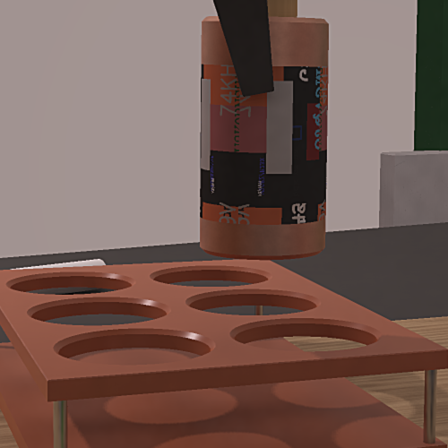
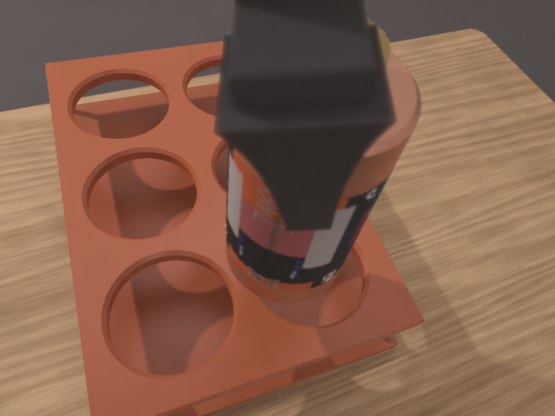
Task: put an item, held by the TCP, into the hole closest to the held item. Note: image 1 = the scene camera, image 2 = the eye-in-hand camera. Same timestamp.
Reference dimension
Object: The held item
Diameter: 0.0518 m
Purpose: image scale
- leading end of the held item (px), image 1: (262, 250)
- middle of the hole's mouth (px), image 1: (306, 333)
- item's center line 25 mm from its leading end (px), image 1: (263, 190)
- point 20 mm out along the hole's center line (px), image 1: (306, 287)
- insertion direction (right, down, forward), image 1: [-0.02, 1.00, 0.09]
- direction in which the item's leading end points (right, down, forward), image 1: [-0.02, 1.00, 0.09]
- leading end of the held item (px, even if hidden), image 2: (283, 249)
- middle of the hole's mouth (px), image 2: (309, 268)
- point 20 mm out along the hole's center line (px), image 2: (317, 251)
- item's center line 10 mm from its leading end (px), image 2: (286, 238)
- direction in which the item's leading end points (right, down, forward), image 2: [-0.11, 0.55, 0.83]
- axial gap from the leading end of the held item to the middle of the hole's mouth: 36.7 mm
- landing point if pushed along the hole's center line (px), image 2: (275, 283)
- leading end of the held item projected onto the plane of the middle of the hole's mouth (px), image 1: (261, 338)
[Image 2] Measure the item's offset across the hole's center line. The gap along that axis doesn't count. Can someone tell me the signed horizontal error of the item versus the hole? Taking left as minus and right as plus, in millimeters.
-14.9 mm
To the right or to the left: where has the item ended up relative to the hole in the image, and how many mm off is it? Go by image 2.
To the left, 14.9 mm
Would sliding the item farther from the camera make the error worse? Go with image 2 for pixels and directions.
No
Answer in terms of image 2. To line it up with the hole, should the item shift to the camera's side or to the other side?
the other side
